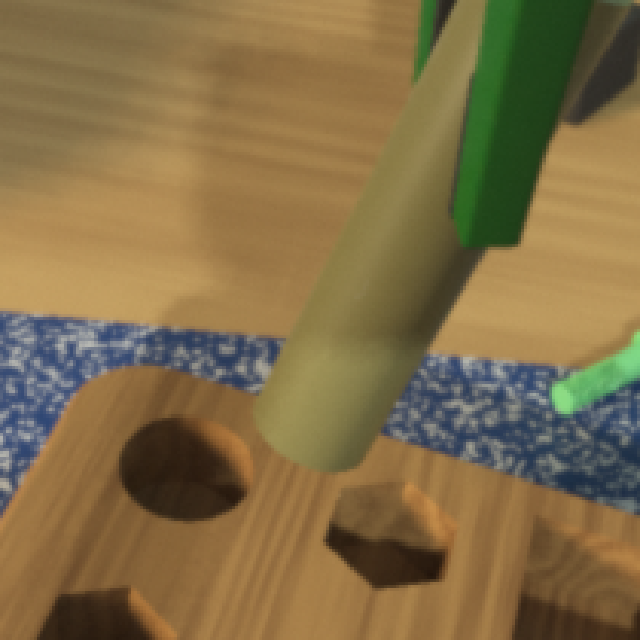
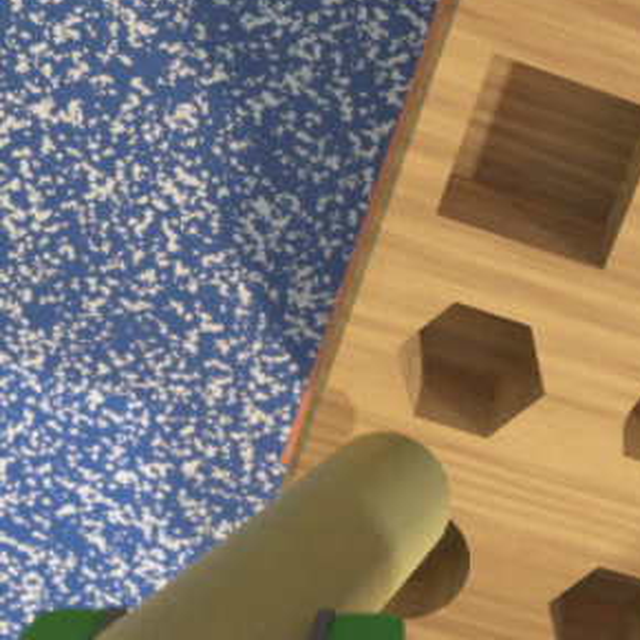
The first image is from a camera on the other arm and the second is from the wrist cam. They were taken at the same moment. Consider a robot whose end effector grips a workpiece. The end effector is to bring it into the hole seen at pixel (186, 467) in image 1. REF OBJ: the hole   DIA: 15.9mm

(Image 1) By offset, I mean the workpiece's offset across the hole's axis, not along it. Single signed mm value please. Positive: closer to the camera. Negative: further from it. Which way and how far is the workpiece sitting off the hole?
-2
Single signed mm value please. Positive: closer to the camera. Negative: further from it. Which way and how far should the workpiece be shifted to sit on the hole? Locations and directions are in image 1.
2
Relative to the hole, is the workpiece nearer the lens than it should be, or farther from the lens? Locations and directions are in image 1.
Farther
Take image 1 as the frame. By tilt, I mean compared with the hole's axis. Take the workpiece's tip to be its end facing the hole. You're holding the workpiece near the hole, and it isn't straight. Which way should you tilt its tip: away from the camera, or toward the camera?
away
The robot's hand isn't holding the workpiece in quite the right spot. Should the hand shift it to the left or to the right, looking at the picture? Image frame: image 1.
It should shift it to the left.
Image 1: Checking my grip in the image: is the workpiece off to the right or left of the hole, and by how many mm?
Right, 13 mm
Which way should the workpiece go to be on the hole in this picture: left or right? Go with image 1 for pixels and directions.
left
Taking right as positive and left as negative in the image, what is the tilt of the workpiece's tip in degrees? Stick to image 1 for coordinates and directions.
-13°
